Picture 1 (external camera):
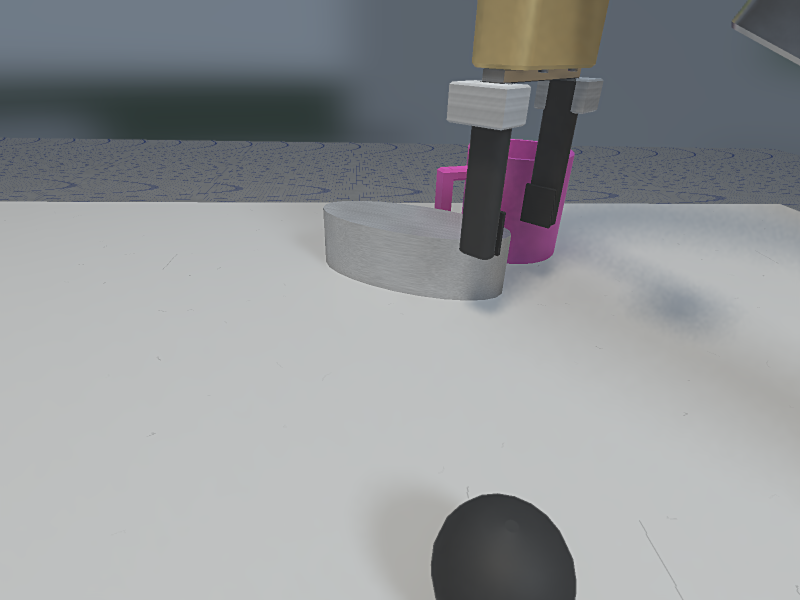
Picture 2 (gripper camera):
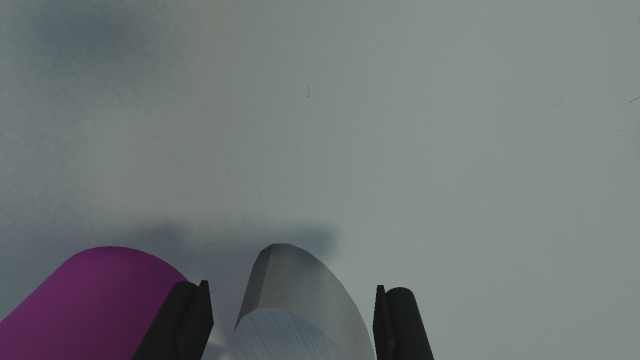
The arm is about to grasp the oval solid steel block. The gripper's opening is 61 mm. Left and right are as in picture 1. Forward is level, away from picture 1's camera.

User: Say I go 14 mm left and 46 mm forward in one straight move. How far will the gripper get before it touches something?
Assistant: About 32 mm
